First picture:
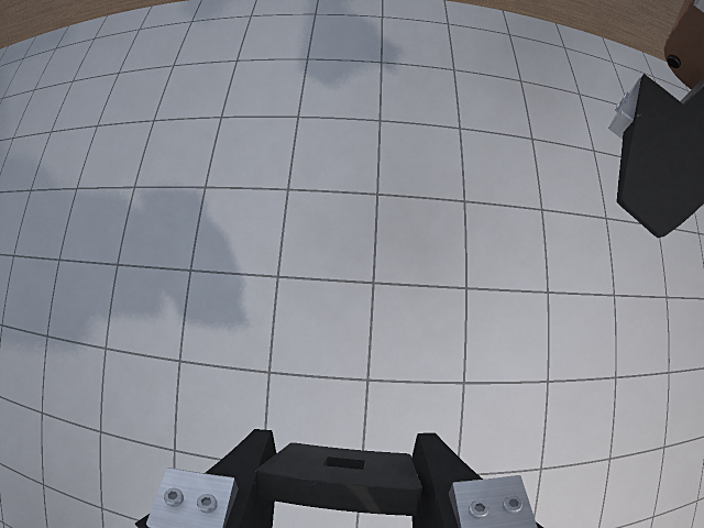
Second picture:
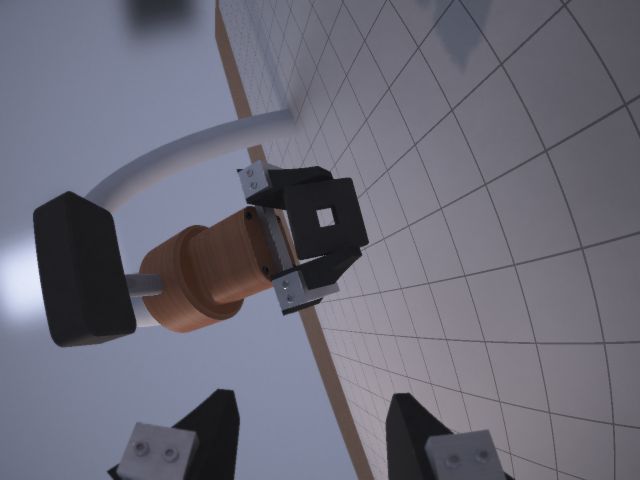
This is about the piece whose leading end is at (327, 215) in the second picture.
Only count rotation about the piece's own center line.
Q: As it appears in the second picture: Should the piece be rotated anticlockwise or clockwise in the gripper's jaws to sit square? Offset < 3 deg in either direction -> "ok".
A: anticlockwise

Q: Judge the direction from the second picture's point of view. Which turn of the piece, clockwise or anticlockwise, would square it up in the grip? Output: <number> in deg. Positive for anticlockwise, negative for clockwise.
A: +4.9

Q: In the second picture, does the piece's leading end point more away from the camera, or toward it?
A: toward
